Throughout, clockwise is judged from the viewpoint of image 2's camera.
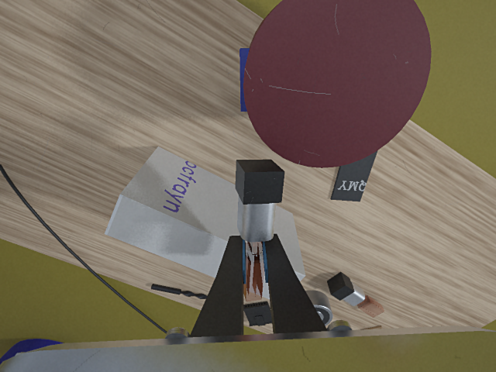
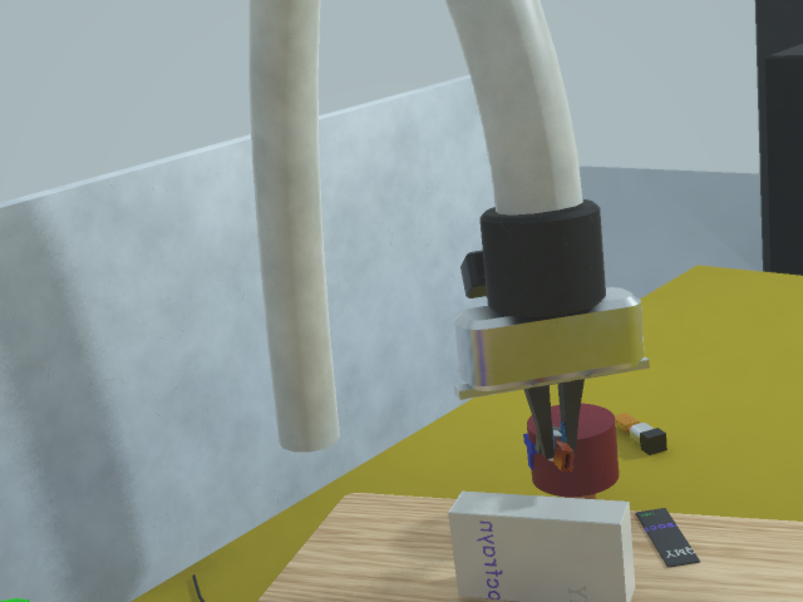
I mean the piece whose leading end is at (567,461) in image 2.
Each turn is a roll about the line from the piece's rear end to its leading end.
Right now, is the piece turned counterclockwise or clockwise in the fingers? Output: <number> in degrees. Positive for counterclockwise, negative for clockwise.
-12.3
